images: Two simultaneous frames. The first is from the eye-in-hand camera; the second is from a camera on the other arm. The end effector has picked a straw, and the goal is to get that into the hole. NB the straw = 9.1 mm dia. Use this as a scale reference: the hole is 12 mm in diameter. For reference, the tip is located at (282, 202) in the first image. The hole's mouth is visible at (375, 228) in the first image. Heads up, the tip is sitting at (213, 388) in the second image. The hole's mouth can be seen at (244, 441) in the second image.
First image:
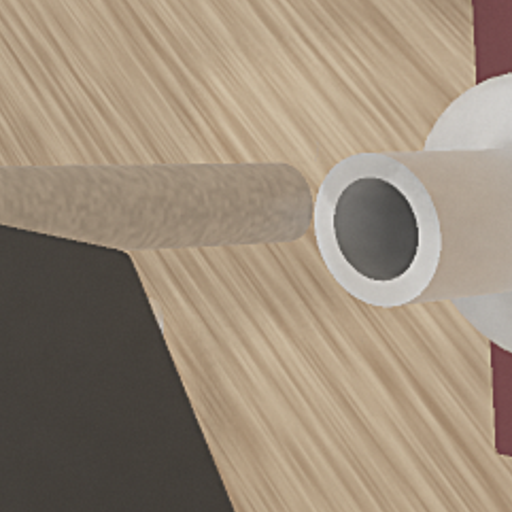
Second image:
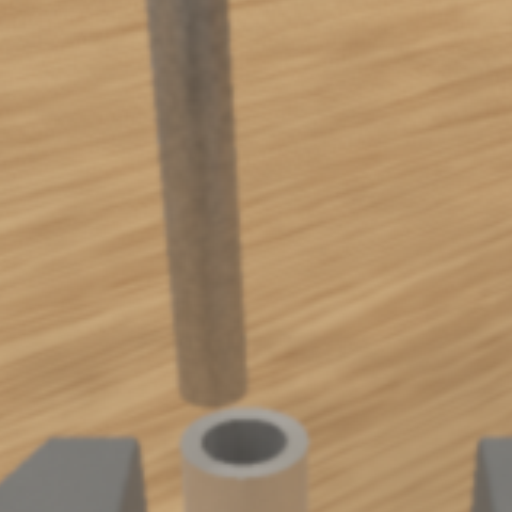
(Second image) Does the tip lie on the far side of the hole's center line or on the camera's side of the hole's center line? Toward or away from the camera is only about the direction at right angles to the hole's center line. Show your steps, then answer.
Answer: The second image: tip at (213, 388), hole at (244, 441)
The first image: tip at (282, 202), hole at (375, 228)
Let g be the gap along the axis, d the offset away from the second image's camera, and s the offset to the right in the second image
s ≈ -3.8 mm
In the second image it looks 7.0 mm out along the axis: 0.84 g + 0.54 d + 0.01 s = 7.0
In the first image it looks 9.9 mm out along the axis: 0.59 g - 0.8 d - 0.01 s = 9.9
Solving: g = 11.1 mm, d = -4.2 mm
=> Camera's side
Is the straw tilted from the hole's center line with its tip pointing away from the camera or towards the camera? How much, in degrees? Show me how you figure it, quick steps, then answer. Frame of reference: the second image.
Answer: If it were straight, the straw would be seen about 59° from end-on
It's seen about 58° from end-on
Its tail end leans 59 - 58 = 1° towards the camera, so its tip points away from the camera
=> Away, 1 degree
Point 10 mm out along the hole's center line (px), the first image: (322, 232)
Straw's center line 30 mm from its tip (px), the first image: (94, 208)
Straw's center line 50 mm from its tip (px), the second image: (187, 6)
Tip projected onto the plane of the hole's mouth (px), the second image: (216, 459)
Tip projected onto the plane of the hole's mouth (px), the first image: (341, 198)
